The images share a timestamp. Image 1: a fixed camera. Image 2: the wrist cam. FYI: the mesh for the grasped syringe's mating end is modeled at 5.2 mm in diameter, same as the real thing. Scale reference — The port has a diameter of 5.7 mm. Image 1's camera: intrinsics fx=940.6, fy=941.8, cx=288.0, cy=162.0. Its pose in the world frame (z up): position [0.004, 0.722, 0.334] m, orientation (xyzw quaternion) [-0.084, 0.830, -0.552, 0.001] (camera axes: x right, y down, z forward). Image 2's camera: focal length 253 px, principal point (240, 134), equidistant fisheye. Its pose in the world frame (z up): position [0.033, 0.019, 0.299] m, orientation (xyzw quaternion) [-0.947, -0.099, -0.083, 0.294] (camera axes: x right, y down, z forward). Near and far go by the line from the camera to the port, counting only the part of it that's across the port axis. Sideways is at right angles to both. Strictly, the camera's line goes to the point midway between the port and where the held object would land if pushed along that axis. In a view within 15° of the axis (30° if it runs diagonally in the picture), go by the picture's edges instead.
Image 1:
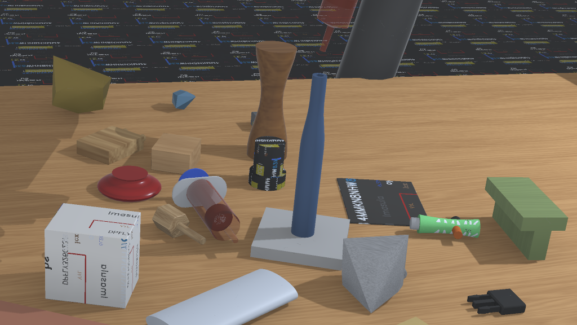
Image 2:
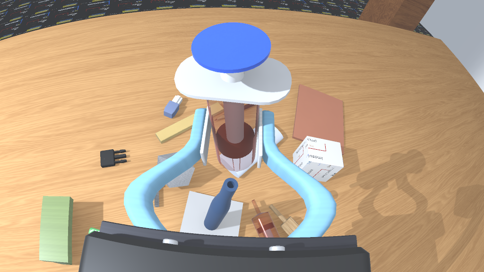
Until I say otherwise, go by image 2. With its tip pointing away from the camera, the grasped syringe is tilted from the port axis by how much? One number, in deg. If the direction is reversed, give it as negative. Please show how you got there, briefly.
Tip at (236, 169)
50 mm back along its center line: (234, 125)
If it were straight, that would be at (257, 125)
The difference has a component of 8.2 px toward the camera
At about 1.61 px/mm, that's 8.2 / 1.61 = 5.1 mm
Its tail end leans asin(5.1 / 50) = 6° that way, so its tip points away from the camera
Answer: +6

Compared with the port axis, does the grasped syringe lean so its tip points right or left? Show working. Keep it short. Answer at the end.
Tip at (236, 169)
50 mm back along its center line: (234, 125)
If it were straight, that would be at (257, 125)
The difference has a component of 20.4 px left
At about 2.04 px/mm, that's 20.4 / 2.04 = 10.0 mm
Its tail end leans asin(10.0 / 50) = 12° that way, so its tip points right
Answer: Right

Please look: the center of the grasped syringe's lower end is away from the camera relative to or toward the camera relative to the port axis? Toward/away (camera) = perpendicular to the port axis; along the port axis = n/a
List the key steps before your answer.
Image 2: tip at (236, 169), port at (230, 184)
Image 1: tip at (322, 50), port at (319, 75)
Let g be the gap along the axis, d the offset away from image 2's camera, and s the offset to the right in image 2
s ≈ -1.1 mm
In image 2 it looks 11.0 mm out along the axis: 0.41 g + 0.91 d + 0.01 s = 11.0
In image 1 it looks 17.0 mm out along the axis: 0.95 g - 0.28 d + 0.1 s = 17.0
Solving: g = 19.0 mm, d = 3.5 mm
Answer: Away
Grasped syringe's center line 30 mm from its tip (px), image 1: (336, 10)
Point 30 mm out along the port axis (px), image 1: (324, 33)
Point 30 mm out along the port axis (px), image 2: (239, 166)
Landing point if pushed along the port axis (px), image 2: (231, 180)
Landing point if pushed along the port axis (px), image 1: (319, 76)

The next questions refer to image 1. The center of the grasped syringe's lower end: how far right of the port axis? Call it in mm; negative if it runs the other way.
-0.1

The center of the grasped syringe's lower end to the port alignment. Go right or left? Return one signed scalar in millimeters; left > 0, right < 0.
-0.1

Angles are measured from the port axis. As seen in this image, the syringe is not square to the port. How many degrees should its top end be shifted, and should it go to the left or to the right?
13 degrees, to the left

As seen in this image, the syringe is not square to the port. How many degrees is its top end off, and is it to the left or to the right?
13 degrees, to the right

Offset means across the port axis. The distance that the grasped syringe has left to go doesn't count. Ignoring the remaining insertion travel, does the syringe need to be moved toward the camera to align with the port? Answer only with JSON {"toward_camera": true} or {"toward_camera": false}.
{"toward_camera": false}

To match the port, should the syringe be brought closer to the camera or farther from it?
Farther
